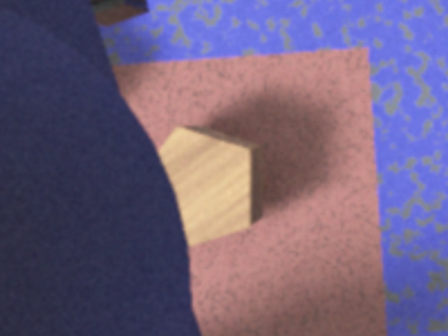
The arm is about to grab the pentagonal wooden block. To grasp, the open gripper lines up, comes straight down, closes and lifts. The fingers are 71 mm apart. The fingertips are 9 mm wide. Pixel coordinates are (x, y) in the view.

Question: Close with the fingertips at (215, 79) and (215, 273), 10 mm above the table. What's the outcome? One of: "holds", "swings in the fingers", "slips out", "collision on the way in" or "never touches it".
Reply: holds
